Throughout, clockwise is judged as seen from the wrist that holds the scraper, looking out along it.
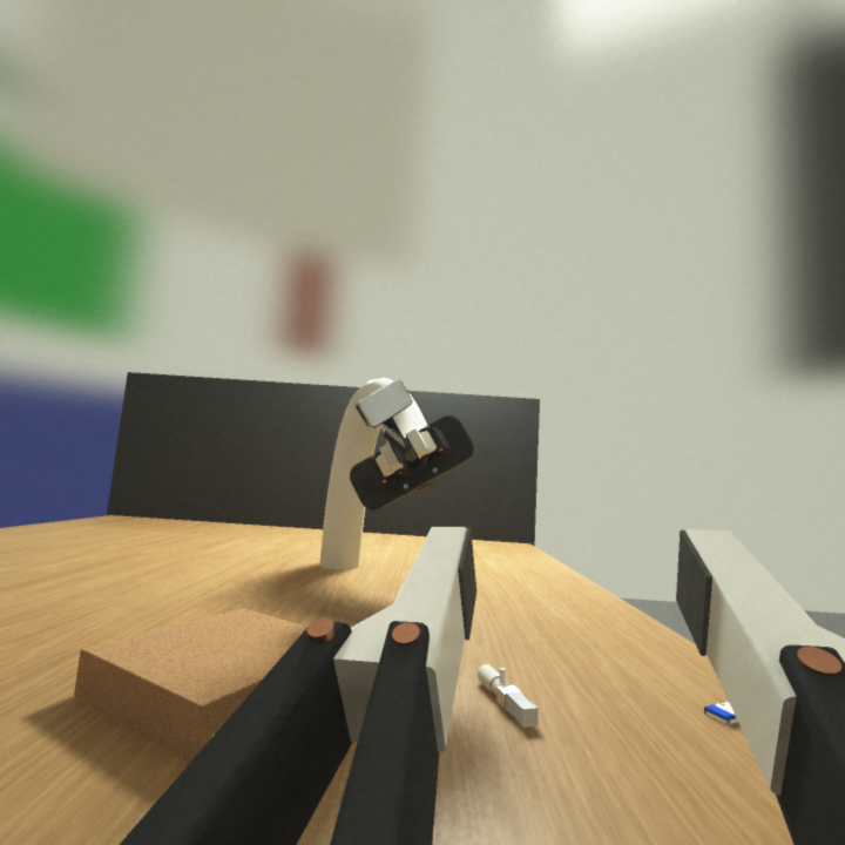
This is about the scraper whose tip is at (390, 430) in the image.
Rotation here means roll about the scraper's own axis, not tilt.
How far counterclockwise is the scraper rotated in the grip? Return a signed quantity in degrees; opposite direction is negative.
-21
